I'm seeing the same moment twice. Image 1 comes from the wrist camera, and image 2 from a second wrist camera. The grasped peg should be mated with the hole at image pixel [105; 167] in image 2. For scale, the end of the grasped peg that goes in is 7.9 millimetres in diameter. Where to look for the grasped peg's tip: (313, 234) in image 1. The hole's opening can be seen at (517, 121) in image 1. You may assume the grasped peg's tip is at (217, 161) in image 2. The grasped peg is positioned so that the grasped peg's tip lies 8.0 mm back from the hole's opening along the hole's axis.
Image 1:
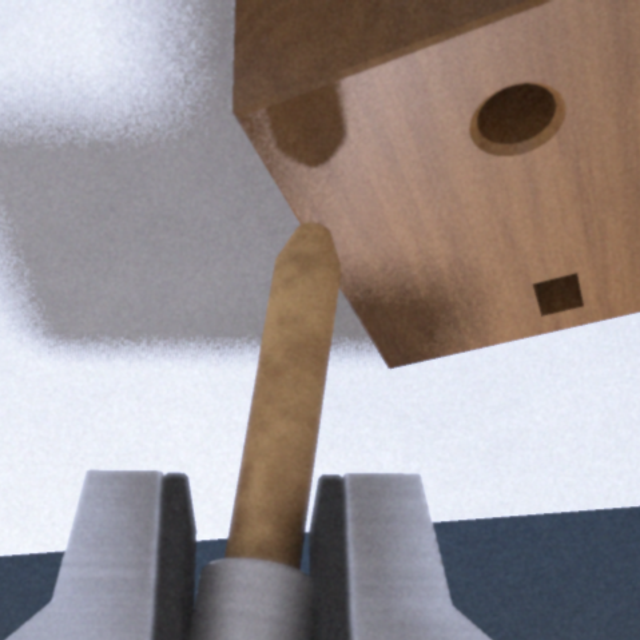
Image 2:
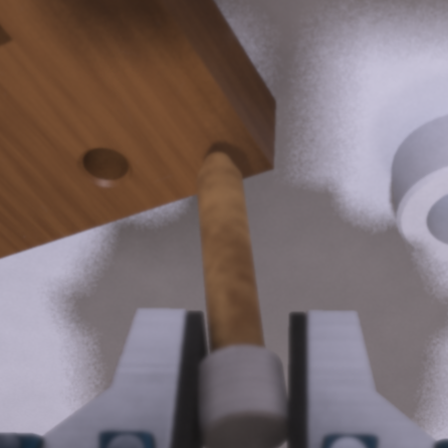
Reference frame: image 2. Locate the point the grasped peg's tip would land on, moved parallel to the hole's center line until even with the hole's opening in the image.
(220, 130)
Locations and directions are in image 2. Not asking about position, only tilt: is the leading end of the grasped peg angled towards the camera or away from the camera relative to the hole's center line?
Away
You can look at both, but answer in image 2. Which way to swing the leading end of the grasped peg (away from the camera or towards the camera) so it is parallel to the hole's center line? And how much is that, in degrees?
Towards, 3°
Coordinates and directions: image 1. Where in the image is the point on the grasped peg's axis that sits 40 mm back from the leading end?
(264, 548)
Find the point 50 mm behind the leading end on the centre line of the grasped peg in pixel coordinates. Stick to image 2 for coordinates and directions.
(243, 411)
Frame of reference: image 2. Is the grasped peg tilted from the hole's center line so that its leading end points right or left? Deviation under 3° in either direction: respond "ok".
Left
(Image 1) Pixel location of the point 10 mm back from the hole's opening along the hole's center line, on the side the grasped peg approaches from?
(526, 190)
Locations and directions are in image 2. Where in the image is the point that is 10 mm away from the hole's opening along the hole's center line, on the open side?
(96, 206)
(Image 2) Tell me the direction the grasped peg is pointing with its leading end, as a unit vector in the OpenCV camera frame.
[-0.13, -0.73, 0.67]
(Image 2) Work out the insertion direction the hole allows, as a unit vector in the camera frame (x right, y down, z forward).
[0.01, -0.75, 0.66]
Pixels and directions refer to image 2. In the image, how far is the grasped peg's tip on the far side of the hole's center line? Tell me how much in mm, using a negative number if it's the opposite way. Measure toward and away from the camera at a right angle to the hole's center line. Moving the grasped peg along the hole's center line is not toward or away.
-14.4
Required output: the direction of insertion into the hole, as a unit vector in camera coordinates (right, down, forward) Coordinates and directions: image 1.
[0.01, -0.92, 0.38]
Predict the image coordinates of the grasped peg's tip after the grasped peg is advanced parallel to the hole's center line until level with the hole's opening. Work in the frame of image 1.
(312, 182)
